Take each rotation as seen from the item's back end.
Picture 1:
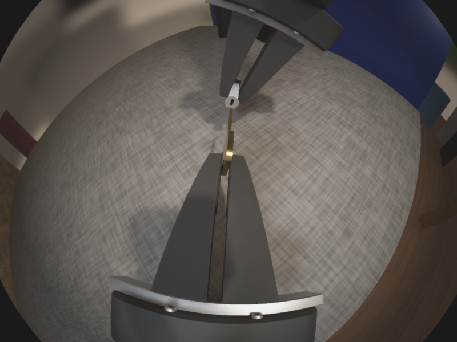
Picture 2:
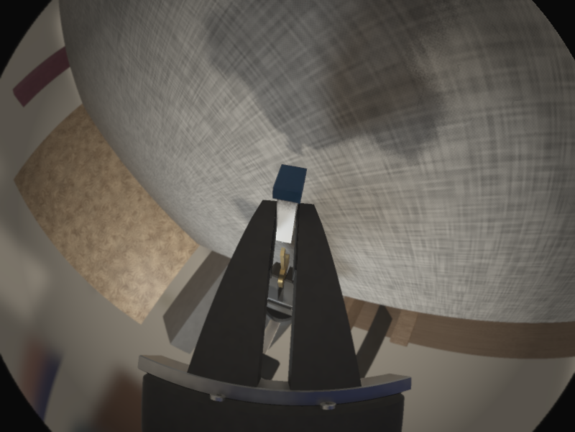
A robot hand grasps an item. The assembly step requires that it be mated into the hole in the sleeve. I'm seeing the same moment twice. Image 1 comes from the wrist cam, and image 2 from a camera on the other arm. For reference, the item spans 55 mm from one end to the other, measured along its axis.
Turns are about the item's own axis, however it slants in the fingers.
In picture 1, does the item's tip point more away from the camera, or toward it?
away
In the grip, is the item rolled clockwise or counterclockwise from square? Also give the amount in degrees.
clockwise, 7.0°
